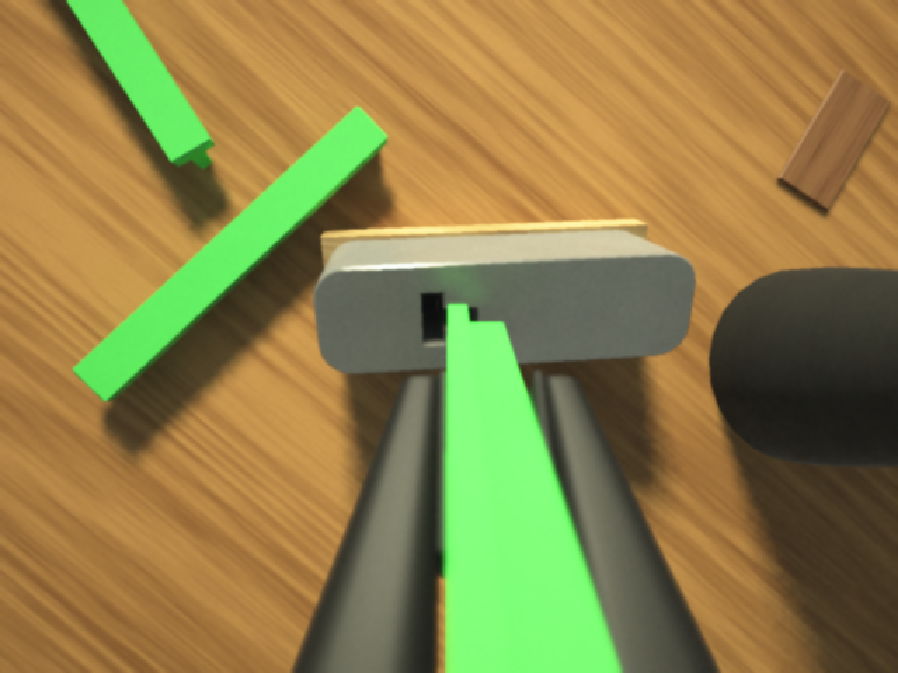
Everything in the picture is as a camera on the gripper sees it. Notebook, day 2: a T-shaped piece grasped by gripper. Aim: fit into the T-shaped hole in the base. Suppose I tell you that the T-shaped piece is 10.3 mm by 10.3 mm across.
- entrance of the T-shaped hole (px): (450, 318)
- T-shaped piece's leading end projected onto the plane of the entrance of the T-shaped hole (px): (470, 318)
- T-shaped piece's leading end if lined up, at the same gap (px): (453, 330)
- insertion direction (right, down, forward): [-0.09, -0.36, 0.93]

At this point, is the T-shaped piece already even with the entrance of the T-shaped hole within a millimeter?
no
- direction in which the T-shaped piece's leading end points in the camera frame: [0.00, -0.31, 0.95]
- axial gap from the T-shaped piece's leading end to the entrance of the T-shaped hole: 0.0067 m

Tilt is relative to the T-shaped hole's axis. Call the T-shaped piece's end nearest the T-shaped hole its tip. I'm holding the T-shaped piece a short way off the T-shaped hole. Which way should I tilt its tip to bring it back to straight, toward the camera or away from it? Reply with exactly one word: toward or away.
toward

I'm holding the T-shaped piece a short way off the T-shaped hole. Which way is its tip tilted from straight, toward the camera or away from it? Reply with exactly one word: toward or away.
away
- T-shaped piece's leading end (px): (475, 330)

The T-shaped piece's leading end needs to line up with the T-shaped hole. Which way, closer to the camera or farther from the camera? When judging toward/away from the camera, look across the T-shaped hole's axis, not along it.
closer
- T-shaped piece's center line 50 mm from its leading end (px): (497, 476)

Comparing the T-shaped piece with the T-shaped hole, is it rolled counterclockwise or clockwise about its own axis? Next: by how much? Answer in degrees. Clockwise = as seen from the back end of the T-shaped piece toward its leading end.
clockwise, 1.5 deg

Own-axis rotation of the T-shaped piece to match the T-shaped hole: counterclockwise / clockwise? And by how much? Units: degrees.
counterclockwise, 1.5 deg
